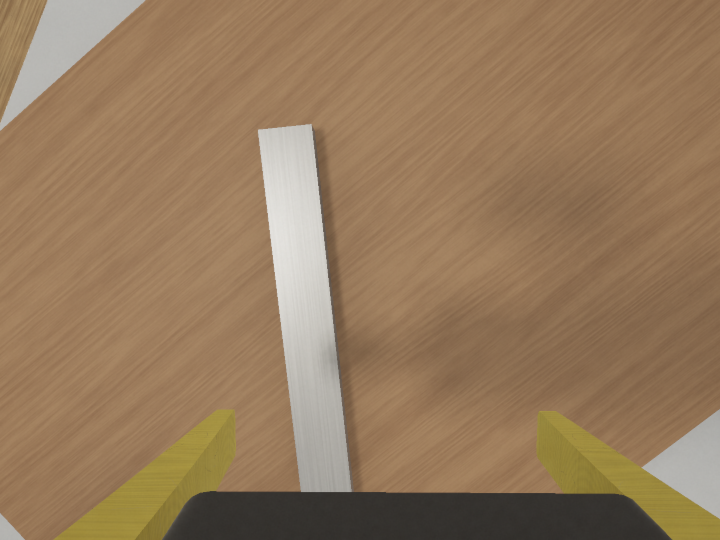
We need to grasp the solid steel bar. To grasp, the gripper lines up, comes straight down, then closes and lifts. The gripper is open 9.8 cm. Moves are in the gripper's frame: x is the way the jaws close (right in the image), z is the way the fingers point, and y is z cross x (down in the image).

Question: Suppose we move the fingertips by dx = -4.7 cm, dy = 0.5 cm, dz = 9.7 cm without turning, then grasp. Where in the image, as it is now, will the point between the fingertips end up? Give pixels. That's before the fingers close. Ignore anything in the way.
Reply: [288, 362]

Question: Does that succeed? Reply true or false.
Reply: true

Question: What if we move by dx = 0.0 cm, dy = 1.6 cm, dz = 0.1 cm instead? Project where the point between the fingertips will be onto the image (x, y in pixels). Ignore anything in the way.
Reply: [385, 478]

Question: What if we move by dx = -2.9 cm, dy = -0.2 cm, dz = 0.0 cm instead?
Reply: [297, 424]

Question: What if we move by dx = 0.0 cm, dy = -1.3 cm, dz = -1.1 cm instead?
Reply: [388, 406]

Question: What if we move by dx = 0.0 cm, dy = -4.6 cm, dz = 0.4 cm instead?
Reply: [386, 290]
